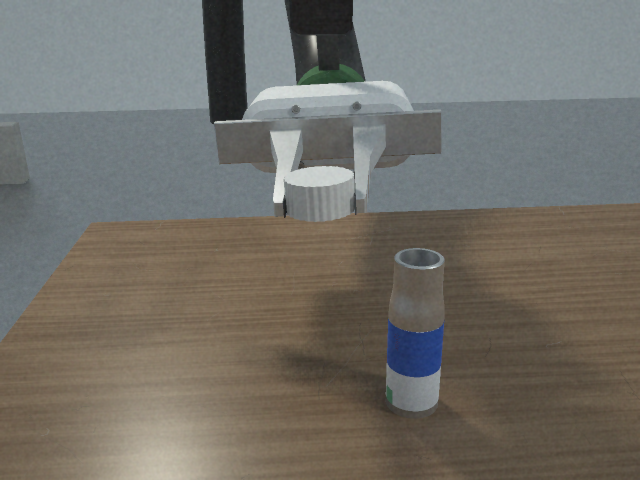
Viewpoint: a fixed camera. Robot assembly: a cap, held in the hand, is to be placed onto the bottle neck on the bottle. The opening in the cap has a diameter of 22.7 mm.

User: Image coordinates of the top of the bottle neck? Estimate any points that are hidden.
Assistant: (419, 257)
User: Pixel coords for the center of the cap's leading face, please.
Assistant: (320, 209)
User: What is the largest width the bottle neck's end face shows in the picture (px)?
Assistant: 48 px
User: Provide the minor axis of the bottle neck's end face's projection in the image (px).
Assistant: 20 px
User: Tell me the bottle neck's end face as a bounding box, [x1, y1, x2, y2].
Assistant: [395, 248, 443, 267]
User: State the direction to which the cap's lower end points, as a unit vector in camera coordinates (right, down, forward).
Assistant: [0.06, 0.92, 0.38]
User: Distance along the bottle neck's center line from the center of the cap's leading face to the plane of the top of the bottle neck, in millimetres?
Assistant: 22 mm
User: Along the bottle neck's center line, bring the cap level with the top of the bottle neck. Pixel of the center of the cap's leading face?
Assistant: (321, 258)
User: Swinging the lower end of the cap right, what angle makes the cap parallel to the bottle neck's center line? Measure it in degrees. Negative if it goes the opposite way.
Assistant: -3
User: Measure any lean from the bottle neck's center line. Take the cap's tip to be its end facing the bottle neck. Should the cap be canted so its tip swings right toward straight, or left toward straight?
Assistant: Left
